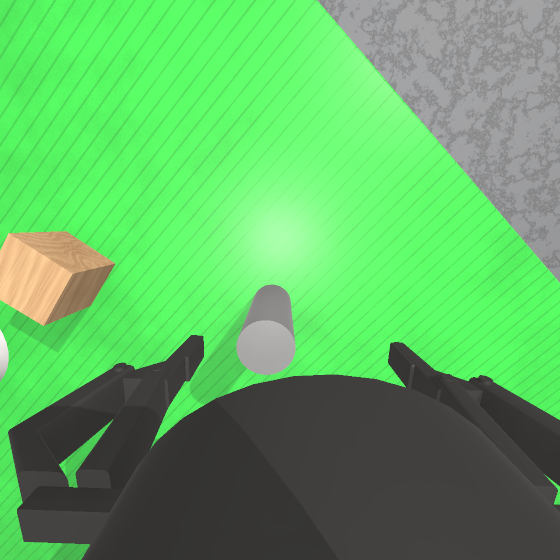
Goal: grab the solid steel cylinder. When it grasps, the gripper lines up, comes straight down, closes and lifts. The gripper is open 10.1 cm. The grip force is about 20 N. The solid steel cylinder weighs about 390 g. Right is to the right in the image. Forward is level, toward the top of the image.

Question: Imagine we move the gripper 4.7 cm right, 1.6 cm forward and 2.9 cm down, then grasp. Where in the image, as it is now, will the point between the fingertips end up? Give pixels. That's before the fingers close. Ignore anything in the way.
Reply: (367, 304)

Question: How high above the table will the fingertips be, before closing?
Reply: 3.3 cm

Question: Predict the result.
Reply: A finger hits the solid steel cylinder on the way in.
